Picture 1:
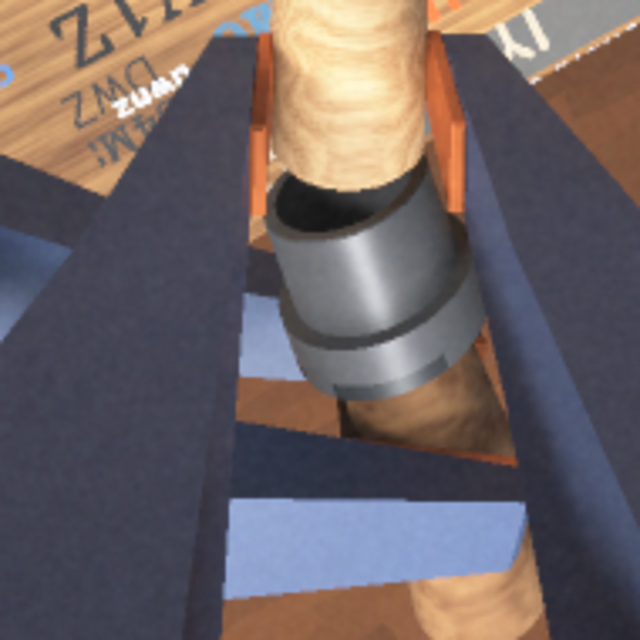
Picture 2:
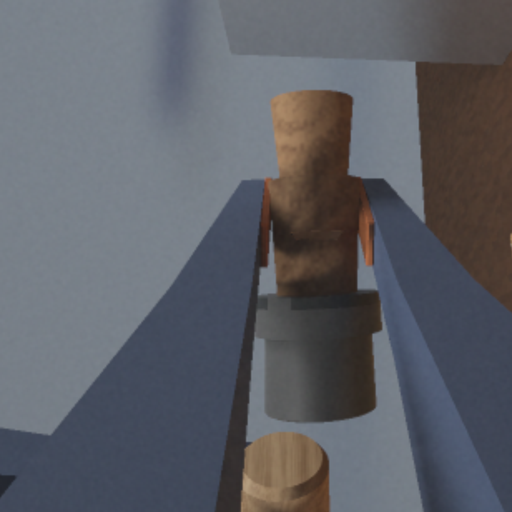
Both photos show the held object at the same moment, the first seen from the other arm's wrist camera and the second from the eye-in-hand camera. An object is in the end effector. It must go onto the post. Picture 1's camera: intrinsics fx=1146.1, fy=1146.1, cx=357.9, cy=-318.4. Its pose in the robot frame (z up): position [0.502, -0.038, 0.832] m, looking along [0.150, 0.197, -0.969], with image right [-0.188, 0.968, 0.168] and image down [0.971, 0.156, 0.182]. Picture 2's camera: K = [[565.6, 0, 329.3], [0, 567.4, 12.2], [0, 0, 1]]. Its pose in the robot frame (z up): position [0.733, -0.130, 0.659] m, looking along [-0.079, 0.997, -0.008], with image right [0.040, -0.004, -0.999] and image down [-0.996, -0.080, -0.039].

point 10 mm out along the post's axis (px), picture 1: (346, 209)
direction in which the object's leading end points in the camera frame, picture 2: [0.04, 0.92, -0.40]
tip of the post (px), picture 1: (347, 152)
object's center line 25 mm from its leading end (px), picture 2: (317, 302)
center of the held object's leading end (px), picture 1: (344, 182)
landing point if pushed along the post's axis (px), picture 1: (345, 120)

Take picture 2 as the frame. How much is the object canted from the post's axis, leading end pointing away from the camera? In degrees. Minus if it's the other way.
-19

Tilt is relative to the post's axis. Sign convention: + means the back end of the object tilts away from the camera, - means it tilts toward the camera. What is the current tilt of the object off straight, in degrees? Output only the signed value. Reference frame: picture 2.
+19
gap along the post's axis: 11.5 mm

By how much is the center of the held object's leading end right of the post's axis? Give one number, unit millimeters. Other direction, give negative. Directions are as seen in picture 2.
10.2

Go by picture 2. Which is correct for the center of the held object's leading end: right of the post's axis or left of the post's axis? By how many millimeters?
10.2 mm right
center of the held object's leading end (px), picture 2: (320, 408)

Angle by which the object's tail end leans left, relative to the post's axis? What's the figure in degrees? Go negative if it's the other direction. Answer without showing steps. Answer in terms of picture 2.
1

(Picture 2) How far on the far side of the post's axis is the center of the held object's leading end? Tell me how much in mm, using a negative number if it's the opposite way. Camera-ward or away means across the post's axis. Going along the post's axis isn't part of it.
0.9

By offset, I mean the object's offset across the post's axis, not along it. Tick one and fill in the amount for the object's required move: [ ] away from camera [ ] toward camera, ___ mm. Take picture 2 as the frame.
Toward camera, 0.9 mm
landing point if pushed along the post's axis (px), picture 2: (320, 454)
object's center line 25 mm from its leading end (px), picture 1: (387, 306)
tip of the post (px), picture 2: (282, 457)
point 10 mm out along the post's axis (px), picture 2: (282, 417)

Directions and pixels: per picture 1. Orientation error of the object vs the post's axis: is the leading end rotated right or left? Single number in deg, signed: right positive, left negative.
-19

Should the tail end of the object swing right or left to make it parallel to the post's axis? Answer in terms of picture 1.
left
